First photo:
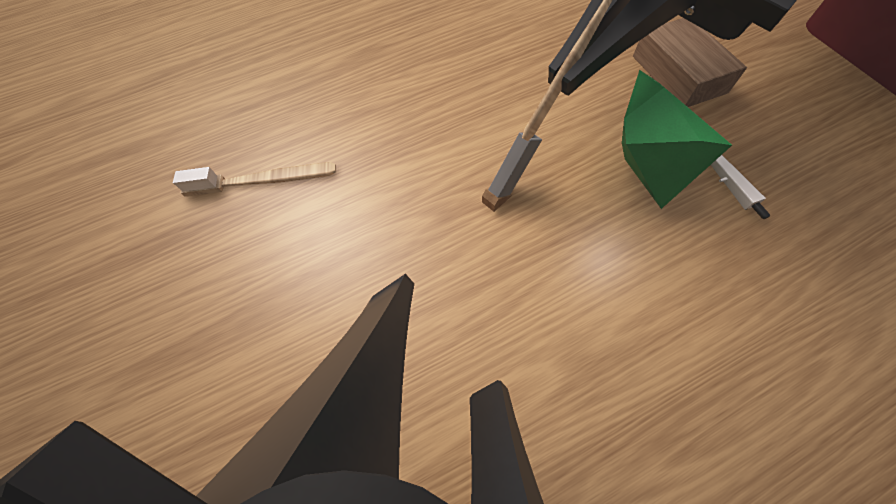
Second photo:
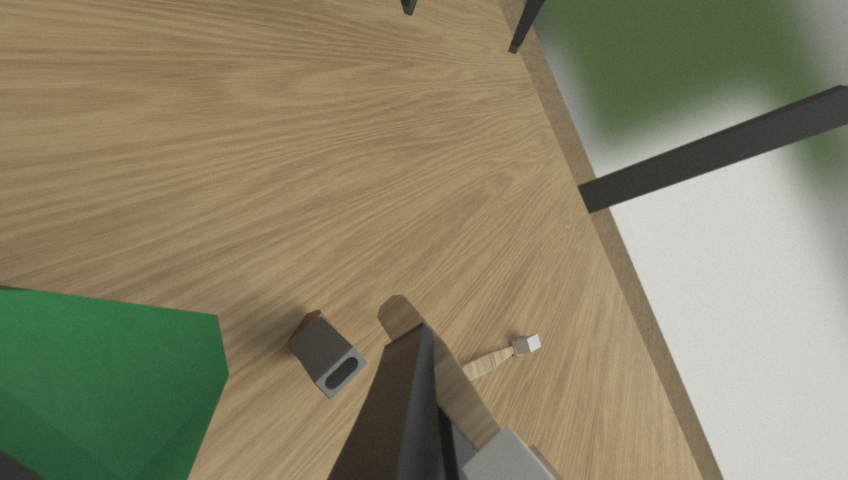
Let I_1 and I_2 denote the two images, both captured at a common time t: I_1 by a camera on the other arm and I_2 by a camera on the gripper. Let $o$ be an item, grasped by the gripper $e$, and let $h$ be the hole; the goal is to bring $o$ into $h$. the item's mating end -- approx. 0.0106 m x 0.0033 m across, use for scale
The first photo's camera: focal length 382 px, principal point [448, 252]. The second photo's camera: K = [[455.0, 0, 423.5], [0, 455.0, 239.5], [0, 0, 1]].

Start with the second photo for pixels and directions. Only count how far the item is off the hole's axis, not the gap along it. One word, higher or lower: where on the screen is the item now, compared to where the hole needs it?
higher
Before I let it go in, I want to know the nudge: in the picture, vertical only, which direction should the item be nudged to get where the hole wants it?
Down
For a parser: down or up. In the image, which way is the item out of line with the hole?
up
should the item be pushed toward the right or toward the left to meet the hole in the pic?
toward the left
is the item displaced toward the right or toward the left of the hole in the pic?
toward the right
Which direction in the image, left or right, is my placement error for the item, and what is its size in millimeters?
Right, 14.3 mm
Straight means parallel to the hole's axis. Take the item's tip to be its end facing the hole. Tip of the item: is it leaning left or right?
Right.
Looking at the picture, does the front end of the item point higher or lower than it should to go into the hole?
higher
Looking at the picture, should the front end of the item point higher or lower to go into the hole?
lower
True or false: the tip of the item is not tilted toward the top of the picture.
False
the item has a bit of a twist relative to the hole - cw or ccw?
ccw
